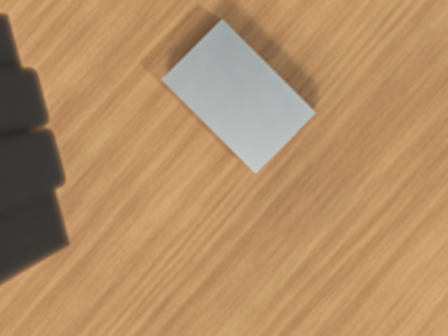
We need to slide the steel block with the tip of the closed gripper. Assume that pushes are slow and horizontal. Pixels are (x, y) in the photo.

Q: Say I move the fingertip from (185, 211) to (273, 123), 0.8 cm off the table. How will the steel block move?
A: It slides, and turns counterclockwise by about 40° (seen from above).
